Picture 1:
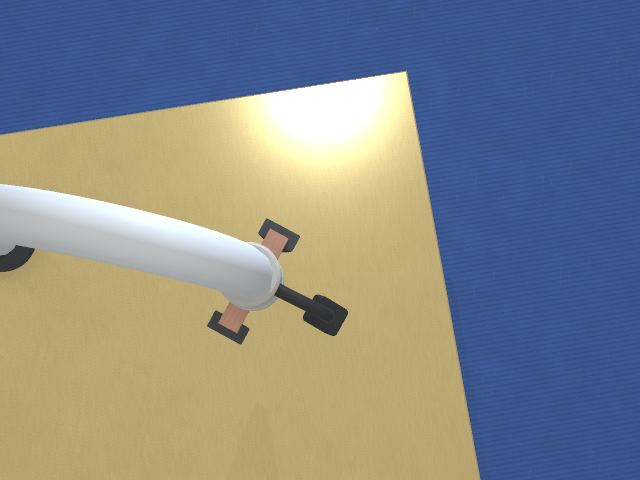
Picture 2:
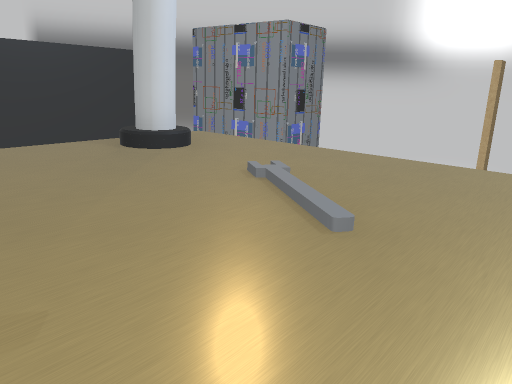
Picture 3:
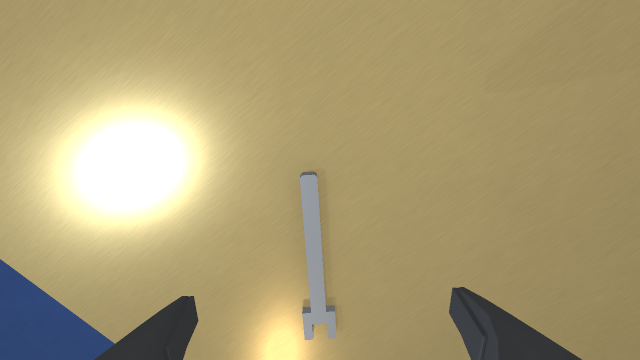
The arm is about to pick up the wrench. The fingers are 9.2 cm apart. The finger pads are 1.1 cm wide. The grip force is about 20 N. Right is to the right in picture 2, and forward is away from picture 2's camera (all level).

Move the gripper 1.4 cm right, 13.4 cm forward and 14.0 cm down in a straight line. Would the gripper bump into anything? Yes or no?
No
